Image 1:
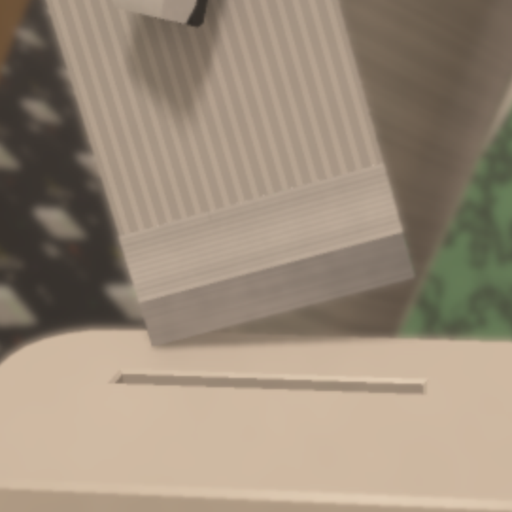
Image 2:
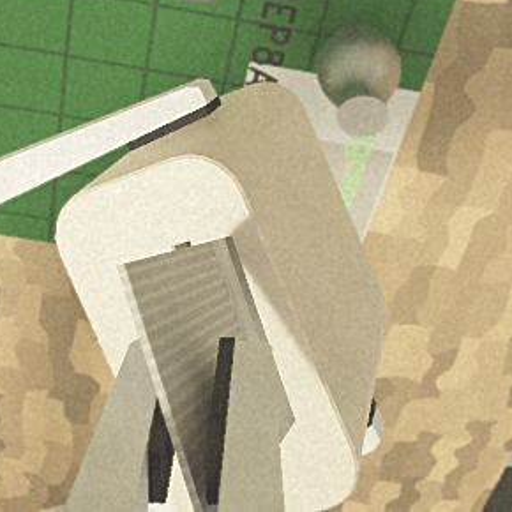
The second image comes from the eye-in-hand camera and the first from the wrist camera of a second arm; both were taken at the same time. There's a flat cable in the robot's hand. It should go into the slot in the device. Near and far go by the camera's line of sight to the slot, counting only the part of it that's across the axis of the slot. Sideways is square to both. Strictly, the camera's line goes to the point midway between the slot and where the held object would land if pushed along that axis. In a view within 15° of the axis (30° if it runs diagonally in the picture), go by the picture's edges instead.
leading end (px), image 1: [282, 311]
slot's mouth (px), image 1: [268, 381]
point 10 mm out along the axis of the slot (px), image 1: [265, 261]
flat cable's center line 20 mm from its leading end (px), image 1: [216, 85]
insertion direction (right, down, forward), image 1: [0.00, 0.97, 0.26]
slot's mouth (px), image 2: [218, 329]
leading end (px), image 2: [258, 327]
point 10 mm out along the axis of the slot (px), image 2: [196, 368]
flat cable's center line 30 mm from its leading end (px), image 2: [191, 378]
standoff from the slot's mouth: 3.5 mm
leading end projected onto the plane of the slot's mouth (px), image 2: [264, 314]
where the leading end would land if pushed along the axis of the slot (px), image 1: [283, 349]

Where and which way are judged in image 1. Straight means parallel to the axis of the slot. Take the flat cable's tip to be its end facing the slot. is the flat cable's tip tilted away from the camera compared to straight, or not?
no

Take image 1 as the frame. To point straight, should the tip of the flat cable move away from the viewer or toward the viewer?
away

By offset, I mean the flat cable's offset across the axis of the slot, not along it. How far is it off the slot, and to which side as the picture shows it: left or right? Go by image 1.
1.3 mm to the right

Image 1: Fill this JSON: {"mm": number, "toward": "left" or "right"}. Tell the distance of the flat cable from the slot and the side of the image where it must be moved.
{"mm": 1.3, "toward": "left"}

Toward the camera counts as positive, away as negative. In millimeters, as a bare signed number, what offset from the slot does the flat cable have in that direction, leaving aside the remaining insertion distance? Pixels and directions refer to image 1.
-6.6

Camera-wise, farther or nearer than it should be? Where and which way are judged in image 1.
Farther

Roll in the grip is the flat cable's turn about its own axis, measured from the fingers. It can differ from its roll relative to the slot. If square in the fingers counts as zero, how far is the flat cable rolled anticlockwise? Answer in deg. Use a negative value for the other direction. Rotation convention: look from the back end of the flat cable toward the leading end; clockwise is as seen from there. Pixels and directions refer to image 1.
22

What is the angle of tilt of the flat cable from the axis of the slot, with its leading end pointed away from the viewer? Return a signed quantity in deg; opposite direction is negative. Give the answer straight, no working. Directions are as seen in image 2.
16

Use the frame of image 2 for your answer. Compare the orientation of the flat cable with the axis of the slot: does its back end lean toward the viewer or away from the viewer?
toward
